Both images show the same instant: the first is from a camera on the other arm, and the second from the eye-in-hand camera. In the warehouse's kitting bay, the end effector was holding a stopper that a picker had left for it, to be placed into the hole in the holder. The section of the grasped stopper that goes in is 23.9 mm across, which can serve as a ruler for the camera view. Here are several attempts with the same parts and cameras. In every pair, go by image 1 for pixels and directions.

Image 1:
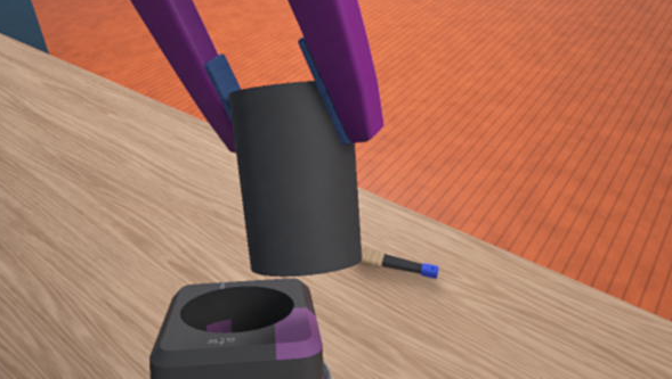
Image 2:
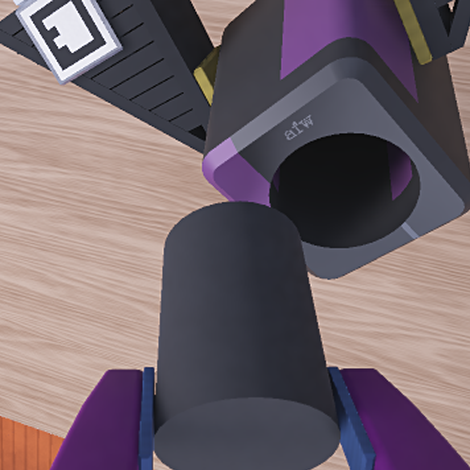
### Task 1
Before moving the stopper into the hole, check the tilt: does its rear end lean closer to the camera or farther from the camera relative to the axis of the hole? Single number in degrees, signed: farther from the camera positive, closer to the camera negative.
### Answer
+8

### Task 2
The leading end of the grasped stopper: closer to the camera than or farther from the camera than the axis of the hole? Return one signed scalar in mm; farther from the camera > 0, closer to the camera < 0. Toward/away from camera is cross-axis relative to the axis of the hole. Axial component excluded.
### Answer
-10.2

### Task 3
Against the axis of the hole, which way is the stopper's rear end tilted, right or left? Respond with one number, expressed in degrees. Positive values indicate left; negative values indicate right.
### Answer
+3

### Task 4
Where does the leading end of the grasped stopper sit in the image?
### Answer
[306, 263]

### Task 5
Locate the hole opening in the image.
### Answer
[237, 307]

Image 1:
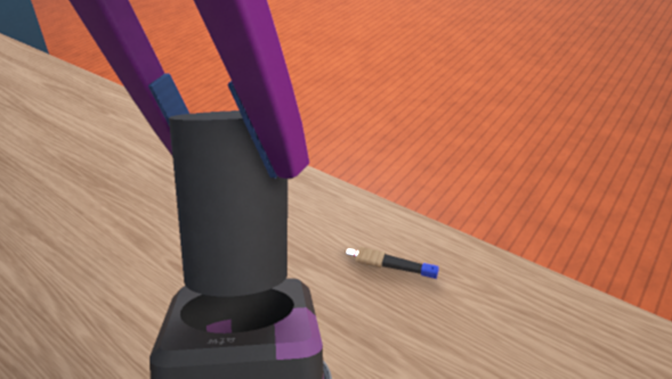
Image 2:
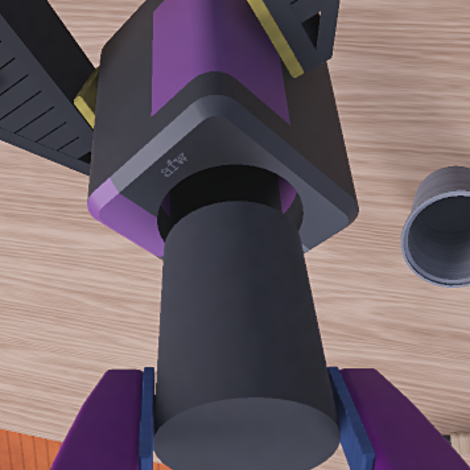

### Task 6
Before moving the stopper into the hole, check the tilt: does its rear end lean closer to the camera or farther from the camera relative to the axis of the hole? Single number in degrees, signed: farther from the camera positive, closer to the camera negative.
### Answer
0

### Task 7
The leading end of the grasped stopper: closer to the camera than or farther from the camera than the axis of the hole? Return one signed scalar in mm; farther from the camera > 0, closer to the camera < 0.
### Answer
0.0

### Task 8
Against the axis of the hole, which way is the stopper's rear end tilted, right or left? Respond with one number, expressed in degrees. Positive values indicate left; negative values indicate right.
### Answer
0

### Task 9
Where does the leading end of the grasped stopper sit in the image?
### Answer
[236, 276]

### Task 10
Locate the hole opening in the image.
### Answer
[237, 307]

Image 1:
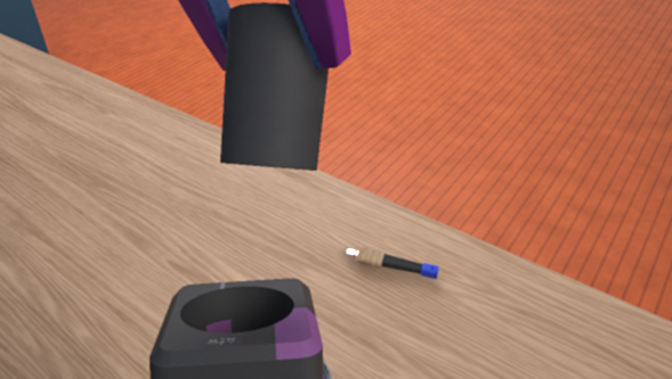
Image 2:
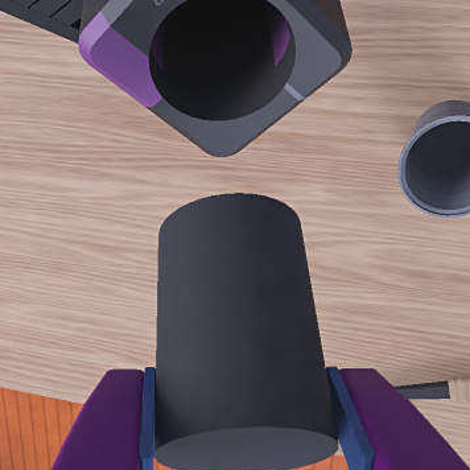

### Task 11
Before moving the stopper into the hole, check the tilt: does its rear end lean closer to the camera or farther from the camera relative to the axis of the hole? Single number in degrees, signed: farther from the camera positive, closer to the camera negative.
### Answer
+9

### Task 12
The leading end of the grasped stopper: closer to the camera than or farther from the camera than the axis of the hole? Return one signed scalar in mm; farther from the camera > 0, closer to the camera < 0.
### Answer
+8.0

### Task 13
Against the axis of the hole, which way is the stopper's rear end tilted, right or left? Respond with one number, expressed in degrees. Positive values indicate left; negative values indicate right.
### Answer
-8

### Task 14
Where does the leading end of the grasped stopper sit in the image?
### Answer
[268, 166]

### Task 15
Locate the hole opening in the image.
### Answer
[237, 307]

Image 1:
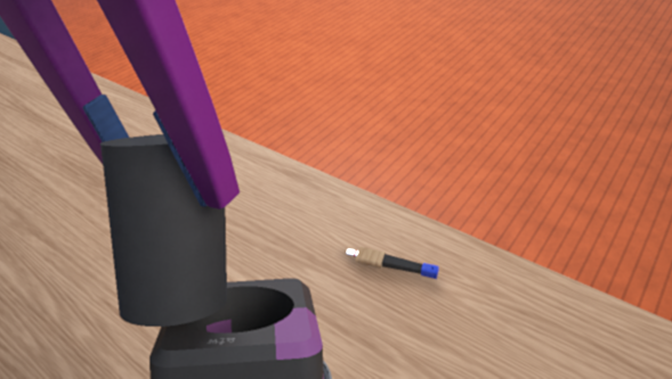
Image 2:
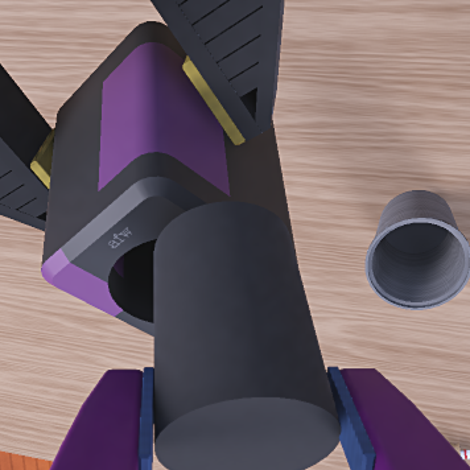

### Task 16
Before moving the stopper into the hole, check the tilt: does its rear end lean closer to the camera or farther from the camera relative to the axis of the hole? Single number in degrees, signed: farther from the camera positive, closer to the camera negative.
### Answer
+1

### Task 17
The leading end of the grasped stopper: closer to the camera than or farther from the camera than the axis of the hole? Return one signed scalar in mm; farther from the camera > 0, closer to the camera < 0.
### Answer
-0.9

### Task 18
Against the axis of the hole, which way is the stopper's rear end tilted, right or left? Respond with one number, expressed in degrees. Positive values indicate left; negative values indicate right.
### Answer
+1

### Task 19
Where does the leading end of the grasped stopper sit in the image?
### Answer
[174, 304]

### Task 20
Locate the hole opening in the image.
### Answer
[237, 307]
